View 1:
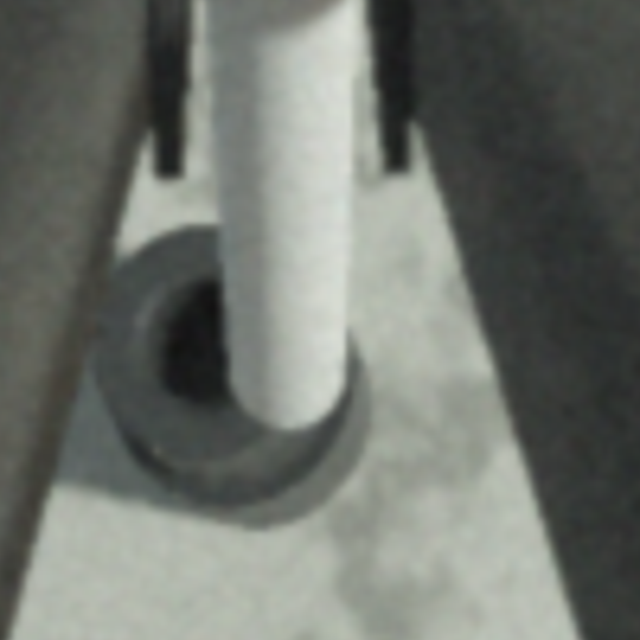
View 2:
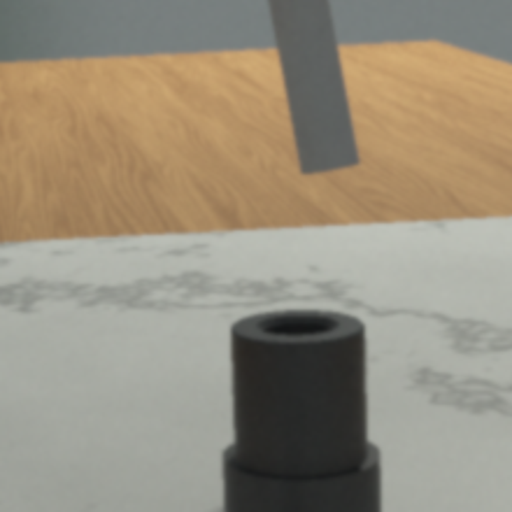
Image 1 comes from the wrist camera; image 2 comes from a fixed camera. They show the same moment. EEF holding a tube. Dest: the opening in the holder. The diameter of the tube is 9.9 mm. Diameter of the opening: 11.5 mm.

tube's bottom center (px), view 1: (287, 369)
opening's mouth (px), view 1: (201, 338)
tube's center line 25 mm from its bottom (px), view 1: (285, 269)
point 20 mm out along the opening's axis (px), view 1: (171, 302)
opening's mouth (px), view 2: (297, 325)
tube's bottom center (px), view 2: (330, 168)
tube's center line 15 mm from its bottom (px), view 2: (313, 79)
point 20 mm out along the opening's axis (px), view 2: (294, 203)
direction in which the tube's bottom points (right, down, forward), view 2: [0.19, 0.98, 0.06]
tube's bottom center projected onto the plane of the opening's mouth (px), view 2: (334, 308)
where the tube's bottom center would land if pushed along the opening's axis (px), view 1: (314, 406)

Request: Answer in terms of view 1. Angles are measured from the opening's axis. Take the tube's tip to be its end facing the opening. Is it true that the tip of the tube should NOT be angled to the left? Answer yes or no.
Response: yes

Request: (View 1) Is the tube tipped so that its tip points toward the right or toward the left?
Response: Its tip points toward the left.

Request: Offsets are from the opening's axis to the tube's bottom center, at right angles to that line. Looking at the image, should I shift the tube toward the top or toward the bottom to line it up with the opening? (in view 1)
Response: Shift it toward the top of the image.

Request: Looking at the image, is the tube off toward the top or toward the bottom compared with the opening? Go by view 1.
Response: It's off toward the bottom of the image.

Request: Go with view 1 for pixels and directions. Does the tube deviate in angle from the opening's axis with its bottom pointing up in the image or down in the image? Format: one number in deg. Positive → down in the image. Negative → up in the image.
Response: 9

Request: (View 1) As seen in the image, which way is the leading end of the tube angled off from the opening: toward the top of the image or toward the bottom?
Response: bottom
